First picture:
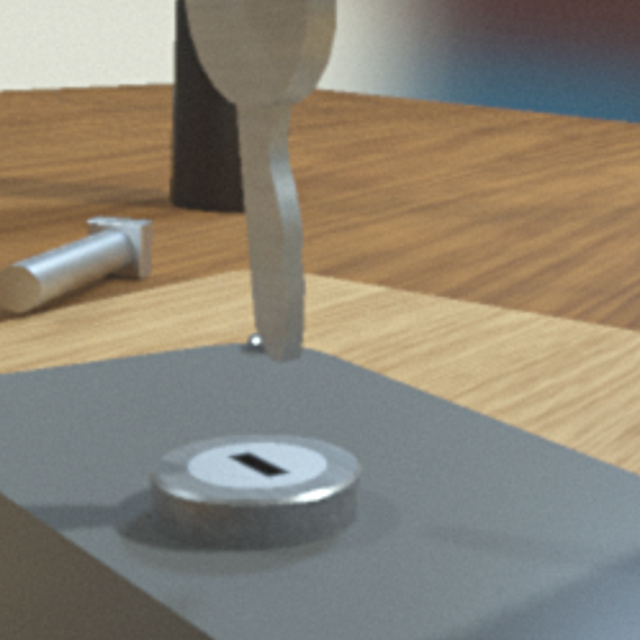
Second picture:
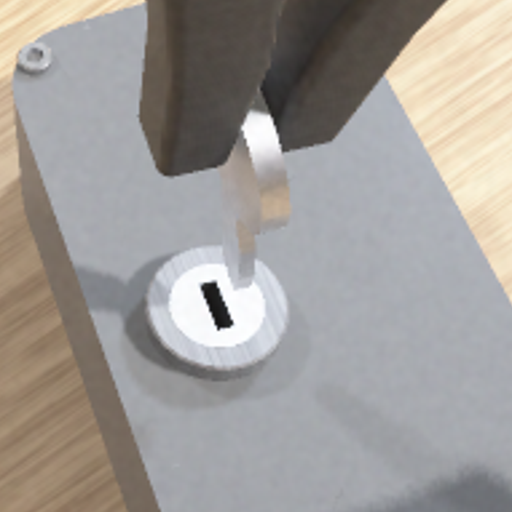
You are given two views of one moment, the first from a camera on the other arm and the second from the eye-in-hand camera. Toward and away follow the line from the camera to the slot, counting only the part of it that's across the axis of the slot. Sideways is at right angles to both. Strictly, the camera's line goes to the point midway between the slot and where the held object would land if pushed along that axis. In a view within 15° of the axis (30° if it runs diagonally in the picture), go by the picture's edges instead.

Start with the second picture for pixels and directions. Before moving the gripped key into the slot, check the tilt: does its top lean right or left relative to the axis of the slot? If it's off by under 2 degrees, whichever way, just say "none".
left
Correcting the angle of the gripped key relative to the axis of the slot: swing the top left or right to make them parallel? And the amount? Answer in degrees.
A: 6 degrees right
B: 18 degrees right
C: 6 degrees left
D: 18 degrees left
A
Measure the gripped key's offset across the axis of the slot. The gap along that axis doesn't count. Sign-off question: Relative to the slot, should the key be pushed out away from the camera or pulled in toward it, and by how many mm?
Out away from the camera, 0.8 mm
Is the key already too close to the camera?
Yes
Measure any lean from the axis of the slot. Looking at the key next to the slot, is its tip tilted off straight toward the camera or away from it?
Its tip is tilted off toward the camera.
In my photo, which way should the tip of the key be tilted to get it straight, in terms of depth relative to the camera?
Away from the camera
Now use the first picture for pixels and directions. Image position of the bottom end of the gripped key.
(285, 359)
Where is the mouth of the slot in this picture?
(258, 465)
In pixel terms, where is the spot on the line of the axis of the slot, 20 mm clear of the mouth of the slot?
(265, 267)
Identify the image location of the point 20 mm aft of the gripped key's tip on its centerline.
(269, 155)
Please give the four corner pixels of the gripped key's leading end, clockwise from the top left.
(270, 359), (289, 355), (300, 358), (281, 363)
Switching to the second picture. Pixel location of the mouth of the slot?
(216, 305)
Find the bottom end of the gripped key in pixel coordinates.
(239, 282)
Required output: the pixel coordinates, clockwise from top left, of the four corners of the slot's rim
(198, 284), (215, 280), (235, 326), (217, 330)
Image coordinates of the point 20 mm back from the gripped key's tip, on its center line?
(239, 208)
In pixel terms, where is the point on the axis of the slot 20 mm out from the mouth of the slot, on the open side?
(230, 245)
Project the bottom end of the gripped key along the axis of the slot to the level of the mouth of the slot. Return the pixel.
(230, 313)
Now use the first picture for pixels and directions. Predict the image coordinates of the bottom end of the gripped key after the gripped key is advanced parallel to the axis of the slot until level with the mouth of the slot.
(281, 467)
